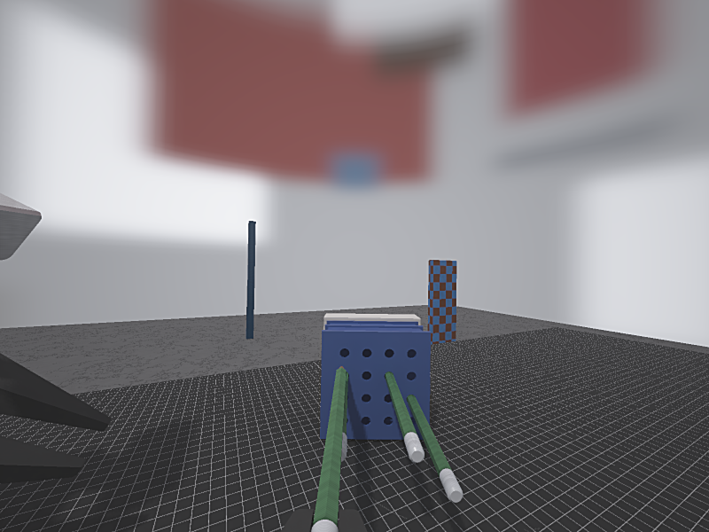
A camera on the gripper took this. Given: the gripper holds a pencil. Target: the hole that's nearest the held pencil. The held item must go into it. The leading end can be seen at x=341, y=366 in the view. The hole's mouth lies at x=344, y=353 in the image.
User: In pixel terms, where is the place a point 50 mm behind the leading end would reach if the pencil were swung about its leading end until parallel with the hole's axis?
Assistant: x=338, y=401
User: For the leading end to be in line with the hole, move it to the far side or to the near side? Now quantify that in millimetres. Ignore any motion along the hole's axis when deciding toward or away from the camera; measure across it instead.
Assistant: Near side, 2 mm
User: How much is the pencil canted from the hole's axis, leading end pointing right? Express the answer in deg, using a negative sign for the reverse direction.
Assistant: 0
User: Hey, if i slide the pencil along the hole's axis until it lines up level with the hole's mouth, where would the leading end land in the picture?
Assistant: x=342, y=355
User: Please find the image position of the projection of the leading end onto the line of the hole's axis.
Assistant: x=343, y=363
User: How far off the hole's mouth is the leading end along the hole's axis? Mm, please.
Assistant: Unclear at this size: about 15 to 39 mm. A closer look would settle it.
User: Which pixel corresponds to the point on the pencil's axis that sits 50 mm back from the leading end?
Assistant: x=338, y=401
